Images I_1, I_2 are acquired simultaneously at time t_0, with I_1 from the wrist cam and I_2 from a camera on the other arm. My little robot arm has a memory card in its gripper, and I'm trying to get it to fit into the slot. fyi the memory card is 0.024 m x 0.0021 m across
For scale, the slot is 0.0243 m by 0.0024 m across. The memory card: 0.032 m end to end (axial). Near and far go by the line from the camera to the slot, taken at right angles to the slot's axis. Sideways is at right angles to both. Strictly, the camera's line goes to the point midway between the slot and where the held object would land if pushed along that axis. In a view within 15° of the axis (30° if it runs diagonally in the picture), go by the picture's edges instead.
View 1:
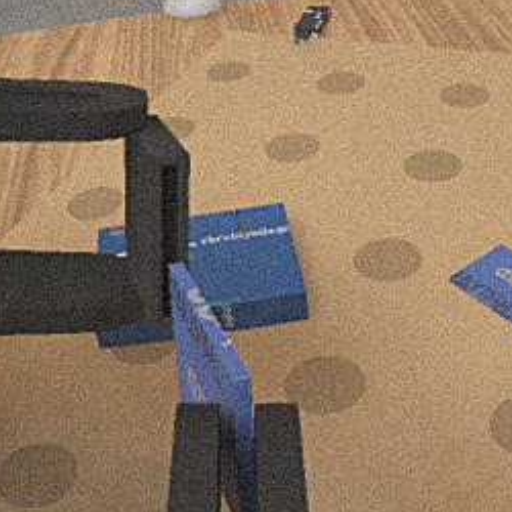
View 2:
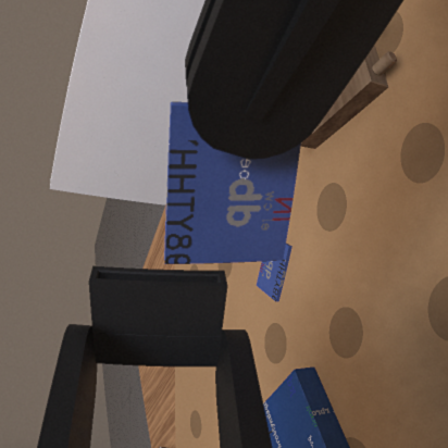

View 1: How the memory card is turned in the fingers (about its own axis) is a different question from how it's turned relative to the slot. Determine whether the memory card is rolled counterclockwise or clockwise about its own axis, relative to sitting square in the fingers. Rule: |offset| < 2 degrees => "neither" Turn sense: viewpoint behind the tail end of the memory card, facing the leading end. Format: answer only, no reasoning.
counterclockwise
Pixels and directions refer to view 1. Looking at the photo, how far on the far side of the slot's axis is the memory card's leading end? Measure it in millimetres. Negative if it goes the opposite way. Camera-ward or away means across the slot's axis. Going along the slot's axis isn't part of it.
12.1
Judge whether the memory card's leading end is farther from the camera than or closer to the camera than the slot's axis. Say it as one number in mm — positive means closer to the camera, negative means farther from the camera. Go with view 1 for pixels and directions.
-12.1
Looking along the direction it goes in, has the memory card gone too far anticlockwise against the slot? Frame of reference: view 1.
Yes
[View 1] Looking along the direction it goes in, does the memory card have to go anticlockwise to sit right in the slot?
No
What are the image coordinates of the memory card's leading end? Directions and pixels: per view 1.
(180, 335)
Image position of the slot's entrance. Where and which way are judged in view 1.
(170, 245)
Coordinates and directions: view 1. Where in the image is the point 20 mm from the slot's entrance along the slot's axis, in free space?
(206, 305)
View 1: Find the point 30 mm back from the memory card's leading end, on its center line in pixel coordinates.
(241, 452)
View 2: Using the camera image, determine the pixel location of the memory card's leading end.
(224, 260)
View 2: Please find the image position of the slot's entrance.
(158, 277)
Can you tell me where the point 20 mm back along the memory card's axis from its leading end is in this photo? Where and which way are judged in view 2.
(233, 168)
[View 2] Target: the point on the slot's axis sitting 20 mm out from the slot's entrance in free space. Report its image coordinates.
(161, 187)
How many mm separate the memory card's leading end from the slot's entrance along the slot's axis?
4.0 mm
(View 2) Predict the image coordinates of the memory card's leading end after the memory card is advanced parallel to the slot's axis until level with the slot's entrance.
(222, 276)
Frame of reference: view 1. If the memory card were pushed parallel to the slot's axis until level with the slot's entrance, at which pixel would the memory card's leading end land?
(174, 323)
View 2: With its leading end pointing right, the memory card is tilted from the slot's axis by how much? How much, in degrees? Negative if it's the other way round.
0
